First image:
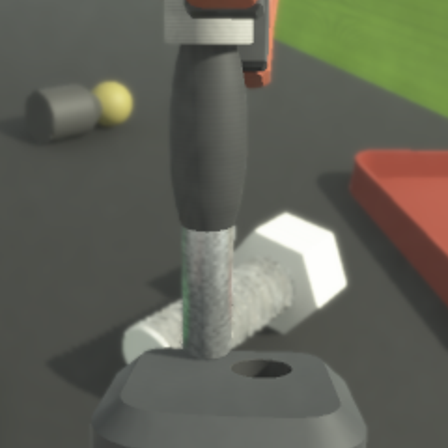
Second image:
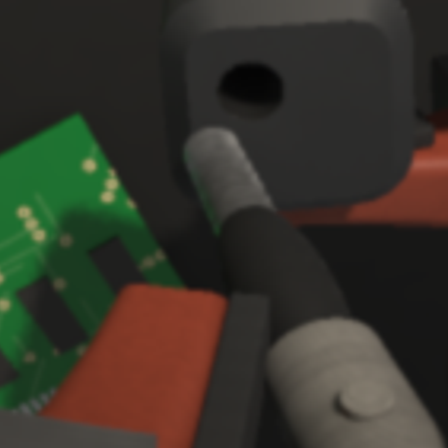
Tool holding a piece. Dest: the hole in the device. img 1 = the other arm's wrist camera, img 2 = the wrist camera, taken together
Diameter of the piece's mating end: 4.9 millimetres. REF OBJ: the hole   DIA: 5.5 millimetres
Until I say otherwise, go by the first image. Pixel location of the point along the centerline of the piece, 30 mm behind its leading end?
(208, 42)
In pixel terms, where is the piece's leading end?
(207, 348)
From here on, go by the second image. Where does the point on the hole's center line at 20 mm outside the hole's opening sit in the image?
(262, 214)
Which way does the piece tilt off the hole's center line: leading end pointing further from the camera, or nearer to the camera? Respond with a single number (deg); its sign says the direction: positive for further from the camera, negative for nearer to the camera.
-1.1
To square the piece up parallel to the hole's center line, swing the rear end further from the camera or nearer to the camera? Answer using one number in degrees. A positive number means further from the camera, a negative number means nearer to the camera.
-1.1
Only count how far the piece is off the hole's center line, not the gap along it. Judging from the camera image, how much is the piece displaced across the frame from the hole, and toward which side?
4 mm toward the left
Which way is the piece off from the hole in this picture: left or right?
left
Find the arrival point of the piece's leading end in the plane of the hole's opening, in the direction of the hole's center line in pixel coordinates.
(210, 147)
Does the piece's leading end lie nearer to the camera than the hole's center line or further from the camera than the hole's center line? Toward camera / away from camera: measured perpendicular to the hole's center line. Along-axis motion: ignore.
Further
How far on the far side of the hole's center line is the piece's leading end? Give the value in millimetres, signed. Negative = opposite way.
+5
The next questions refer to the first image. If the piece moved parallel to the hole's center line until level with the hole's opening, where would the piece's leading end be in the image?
(206, 354)
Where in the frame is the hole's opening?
(261, 368)
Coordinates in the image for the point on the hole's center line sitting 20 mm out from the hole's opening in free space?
(270, 157)
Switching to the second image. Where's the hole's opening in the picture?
(250, 92)
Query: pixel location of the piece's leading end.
(210, 150)
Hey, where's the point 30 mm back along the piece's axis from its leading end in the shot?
(321, 366)
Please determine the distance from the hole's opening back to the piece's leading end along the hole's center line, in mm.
1 mm
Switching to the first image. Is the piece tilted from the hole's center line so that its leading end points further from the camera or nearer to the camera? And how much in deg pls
Further, 12.4°
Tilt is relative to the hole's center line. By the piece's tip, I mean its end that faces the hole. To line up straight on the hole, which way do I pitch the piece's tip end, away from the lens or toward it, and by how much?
Toward the lens, 12.4°
